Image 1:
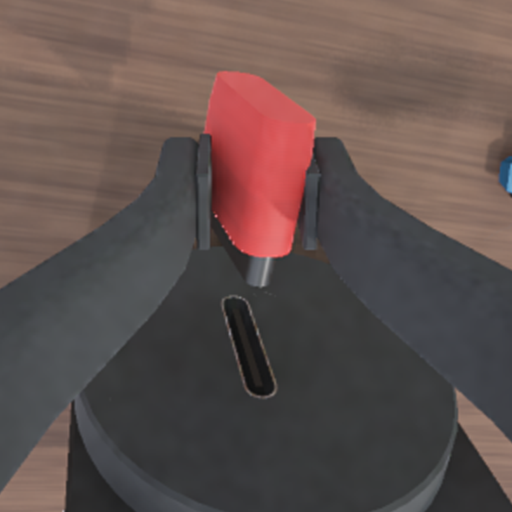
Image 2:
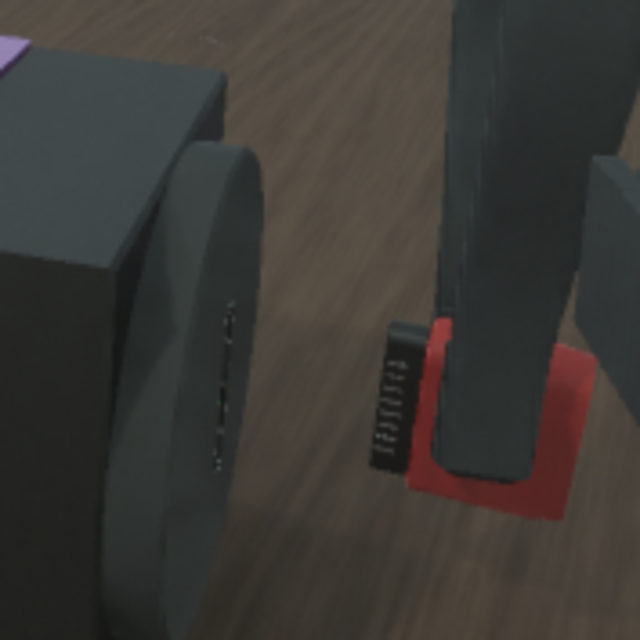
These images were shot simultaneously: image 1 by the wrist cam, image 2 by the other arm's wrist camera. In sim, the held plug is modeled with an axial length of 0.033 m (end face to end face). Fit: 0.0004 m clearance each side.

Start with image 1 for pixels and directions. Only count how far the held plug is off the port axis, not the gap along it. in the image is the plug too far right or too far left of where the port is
too far left
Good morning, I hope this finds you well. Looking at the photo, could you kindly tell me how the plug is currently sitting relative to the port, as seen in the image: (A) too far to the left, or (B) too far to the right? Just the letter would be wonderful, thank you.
A
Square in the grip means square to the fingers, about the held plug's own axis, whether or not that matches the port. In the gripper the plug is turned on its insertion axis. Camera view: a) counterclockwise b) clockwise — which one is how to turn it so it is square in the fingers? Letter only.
b
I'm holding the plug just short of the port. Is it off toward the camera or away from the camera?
It's off toward the camera.
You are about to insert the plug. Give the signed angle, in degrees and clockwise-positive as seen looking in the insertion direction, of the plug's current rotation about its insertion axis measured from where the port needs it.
-9°
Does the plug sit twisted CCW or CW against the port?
It sits twisted 9° CCW.
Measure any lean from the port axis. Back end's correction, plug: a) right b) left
b
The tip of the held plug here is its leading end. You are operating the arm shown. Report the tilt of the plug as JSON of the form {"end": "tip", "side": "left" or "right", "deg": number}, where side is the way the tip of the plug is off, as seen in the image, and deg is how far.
{"end": "tip", "side": "left", "deg": 3}
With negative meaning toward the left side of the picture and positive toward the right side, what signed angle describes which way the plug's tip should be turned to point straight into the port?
+3°
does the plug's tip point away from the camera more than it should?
no
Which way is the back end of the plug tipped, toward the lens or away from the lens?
Away from the lens
